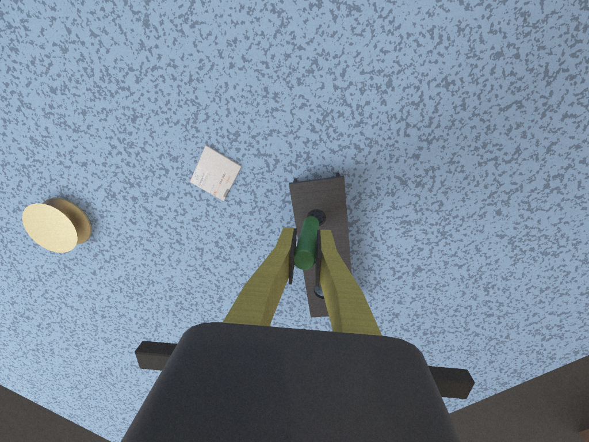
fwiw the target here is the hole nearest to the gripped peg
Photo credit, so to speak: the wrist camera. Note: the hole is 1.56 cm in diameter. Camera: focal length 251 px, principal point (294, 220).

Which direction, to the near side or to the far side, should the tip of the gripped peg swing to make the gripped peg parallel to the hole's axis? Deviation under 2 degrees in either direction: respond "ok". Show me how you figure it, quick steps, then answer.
If it were straight, the gripped peg would be seen about 24° from end-on
It's seen about 18° from end-on
Its rear end leans 24 - 18 = 6° to the near side, so its tip points to the far side
So: near side

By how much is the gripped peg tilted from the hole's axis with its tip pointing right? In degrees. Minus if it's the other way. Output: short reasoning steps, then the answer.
Tip at (311, 223)
50 mm back along its center line: (307, 243)
If it were straight, that would be at (310, 249)
The difference has a component of 3.3 px left
At about 1.29 px/mm, that's 3.3 / 1.29 = 2.6 mm
Its rear end leans asin(2.6 / 50) = 3° that way, so its tip points right
So: +3

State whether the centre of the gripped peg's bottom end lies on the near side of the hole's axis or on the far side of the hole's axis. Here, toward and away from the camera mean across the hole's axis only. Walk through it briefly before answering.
Tip at (311, 223), hole at (316, 217)
Gap along the axis ≈ 7.2 mm
Pushed straight in, it lands at (311, 220)
Its miss has a component of 2.4 px to the far side
Scale that way ≈ 0.93 px/mm
Offset = 2.4 / 0.93 = 2.6 mm
So: far side
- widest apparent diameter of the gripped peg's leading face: 14 px
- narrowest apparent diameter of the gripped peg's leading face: 13 px
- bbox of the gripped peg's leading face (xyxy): [304, 216, 318, 229]
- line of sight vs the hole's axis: 23 degrees
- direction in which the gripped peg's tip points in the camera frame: [0.13, -0.30, 0.95]
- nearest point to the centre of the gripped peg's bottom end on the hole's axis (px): (316, 220)
